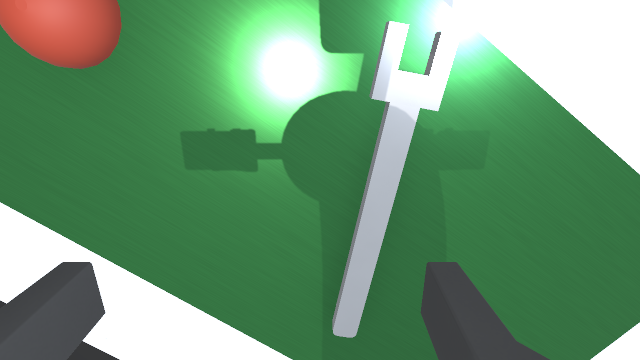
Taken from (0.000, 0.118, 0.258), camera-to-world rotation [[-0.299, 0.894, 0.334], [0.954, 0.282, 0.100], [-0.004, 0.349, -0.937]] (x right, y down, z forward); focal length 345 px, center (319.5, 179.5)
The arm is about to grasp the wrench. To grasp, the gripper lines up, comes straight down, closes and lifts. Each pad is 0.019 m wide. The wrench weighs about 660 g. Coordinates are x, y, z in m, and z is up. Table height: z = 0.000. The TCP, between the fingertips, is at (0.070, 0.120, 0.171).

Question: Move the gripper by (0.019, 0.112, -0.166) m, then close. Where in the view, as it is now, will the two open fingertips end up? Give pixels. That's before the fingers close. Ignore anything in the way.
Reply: (362, 209) and (485, 209)

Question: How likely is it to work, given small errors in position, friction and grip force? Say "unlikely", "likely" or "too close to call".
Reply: unlikely
